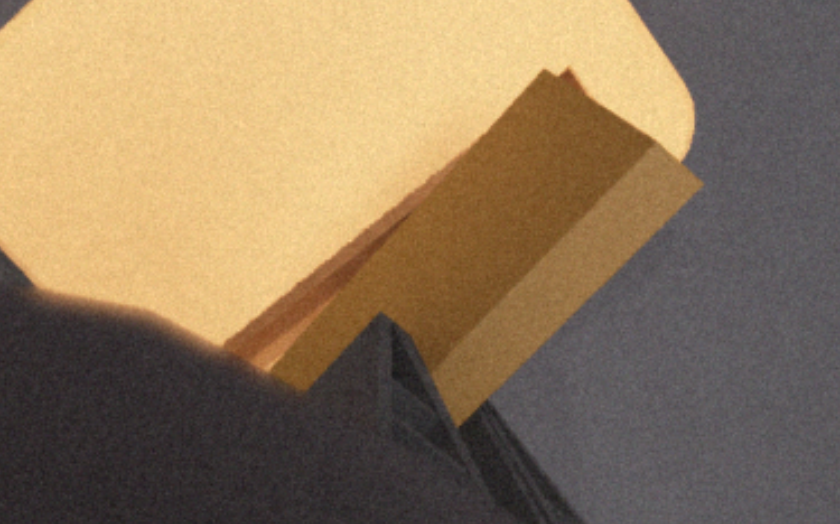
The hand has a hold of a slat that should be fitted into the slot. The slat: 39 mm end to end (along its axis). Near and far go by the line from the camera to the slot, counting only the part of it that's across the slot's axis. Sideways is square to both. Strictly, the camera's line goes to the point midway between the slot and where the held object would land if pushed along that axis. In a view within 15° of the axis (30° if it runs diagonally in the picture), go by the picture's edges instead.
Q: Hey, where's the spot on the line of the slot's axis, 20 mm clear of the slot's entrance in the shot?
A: (402, 297)

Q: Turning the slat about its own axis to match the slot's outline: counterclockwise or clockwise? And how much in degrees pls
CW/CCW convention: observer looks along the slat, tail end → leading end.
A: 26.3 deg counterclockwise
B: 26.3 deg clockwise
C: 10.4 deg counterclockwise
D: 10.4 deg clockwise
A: D

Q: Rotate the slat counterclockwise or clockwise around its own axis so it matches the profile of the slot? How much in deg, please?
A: 10.4 deg clockwise

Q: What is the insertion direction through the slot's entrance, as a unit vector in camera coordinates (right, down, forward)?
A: [0.01, -0.43, 0.90]

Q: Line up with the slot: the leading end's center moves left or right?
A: right

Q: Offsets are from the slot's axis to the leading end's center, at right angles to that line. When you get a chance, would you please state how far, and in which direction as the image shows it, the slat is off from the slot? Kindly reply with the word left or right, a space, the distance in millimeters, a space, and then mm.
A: left 5.2 mm

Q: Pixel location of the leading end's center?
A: (359, 304)

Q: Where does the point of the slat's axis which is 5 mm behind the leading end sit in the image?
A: (364, 318)

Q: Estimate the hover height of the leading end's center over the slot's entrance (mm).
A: 26.1

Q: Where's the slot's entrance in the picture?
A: (377, 251)

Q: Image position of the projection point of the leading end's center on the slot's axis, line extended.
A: (411, 313)

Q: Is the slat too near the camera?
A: Yes

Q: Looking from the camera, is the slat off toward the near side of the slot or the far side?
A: Near side

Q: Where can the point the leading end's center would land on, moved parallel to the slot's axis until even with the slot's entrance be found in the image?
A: (332, 243)
